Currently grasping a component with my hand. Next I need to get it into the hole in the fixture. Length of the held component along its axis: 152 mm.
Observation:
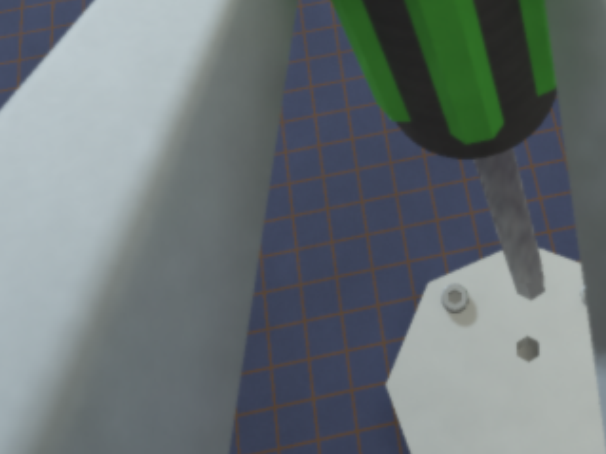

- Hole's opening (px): [528, 348]
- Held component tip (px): [530, 285]
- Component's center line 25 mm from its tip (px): [516, 236]
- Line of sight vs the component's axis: 19°
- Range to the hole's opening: 28.2 cm
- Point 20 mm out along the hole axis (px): [528, 324]
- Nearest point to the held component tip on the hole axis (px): [530, 247]
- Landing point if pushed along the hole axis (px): [528, 380]
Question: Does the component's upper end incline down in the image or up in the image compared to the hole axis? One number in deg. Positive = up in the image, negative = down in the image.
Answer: 0
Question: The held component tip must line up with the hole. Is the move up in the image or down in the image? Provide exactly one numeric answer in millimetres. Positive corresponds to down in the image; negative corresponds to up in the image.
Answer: -7.2
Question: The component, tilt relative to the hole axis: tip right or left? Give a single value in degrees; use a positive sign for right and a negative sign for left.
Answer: +6
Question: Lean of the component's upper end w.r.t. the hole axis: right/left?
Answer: Left
